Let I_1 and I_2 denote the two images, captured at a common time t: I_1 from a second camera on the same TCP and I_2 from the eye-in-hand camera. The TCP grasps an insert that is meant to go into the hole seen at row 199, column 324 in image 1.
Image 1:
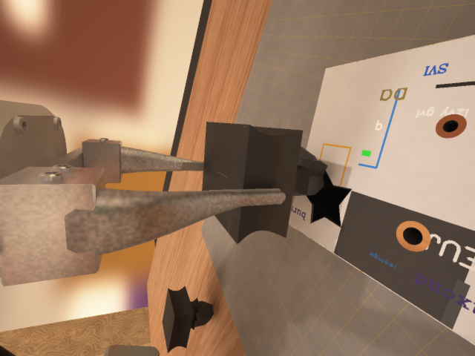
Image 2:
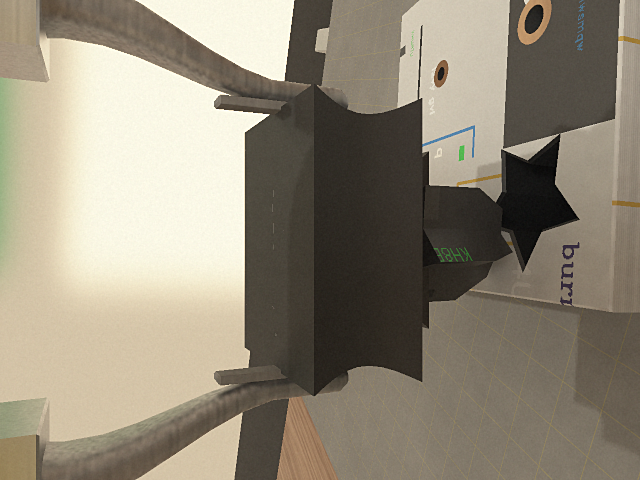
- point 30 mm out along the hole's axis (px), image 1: [283, 197]

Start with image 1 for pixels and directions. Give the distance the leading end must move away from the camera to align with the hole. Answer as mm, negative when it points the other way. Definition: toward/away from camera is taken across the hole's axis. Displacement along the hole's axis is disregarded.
-7.1

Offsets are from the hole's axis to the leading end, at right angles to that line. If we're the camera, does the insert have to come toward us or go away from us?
toward us
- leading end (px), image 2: [486, 239]
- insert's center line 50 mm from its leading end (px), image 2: [317, 239]

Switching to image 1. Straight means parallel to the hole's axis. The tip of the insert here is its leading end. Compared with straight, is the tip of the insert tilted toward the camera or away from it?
The tip is tilted 4° toward the camera.

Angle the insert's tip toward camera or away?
away
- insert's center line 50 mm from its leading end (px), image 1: [239, 172]
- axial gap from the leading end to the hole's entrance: 1.2 mm
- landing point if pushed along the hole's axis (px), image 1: [317, 173]
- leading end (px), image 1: [315, 173]
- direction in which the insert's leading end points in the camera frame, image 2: [0.91, 0.00, 0.40]
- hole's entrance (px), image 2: [525, 200]
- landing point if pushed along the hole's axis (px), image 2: [490, 240]

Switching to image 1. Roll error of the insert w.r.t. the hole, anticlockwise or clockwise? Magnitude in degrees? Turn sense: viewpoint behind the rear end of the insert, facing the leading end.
0°

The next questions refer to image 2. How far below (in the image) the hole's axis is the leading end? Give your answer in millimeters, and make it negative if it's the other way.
11.0

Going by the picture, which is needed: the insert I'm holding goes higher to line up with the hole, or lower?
higher
